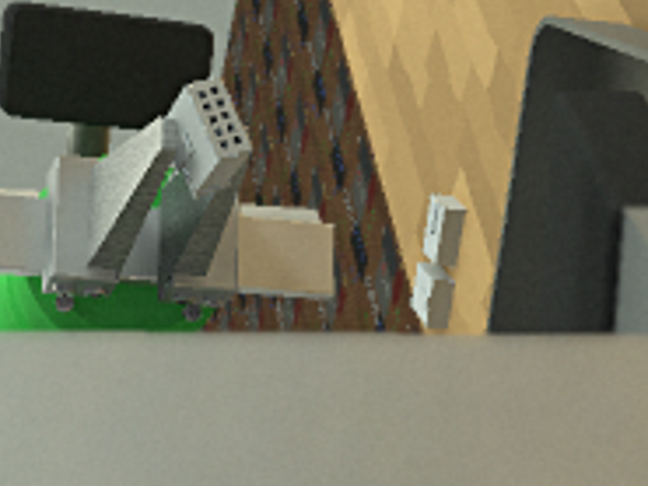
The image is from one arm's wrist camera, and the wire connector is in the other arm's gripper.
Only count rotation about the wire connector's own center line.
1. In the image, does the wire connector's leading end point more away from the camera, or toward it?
Toward
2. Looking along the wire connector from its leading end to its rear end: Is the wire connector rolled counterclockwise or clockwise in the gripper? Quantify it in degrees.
25° counterclockwise
